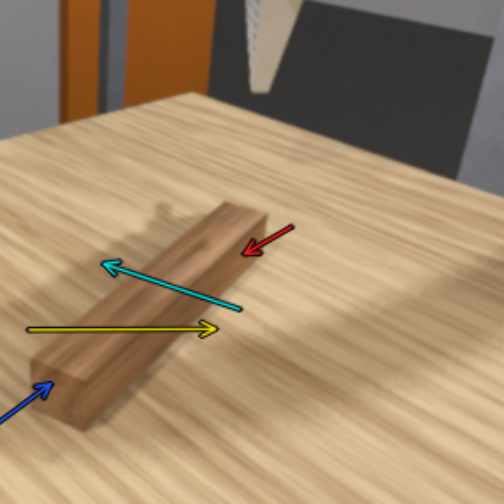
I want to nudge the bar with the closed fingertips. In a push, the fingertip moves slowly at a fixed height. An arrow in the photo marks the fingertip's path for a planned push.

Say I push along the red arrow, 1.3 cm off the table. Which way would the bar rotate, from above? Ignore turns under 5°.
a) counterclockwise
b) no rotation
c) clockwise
b

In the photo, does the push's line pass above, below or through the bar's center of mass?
Through it
